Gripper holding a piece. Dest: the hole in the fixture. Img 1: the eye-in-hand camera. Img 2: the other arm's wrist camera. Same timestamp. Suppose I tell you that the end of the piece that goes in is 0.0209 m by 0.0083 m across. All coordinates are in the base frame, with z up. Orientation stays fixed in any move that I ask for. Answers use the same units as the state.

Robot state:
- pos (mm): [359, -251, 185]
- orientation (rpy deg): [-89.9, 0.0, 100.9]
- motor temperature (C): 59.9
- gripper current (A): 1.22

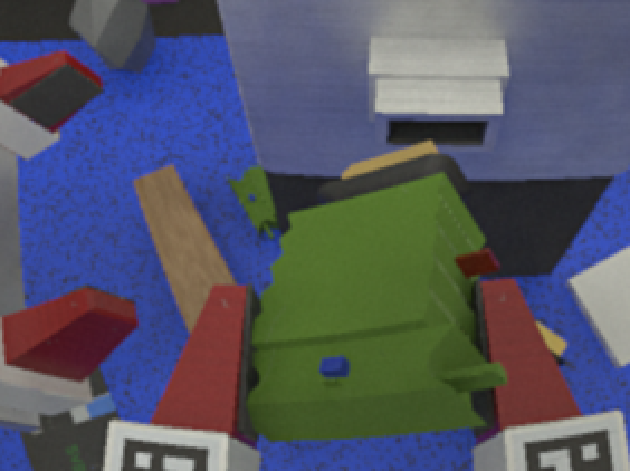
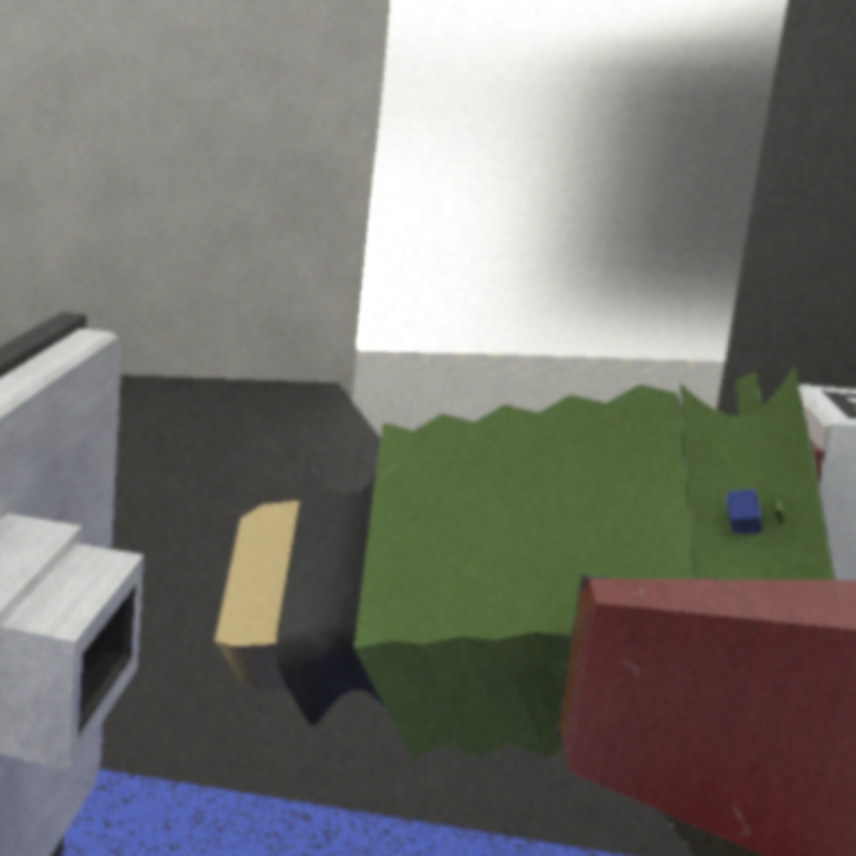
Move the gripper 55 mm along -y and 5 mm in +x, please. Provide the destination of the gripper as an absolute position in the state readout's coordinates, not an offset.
[364, -306, 185]
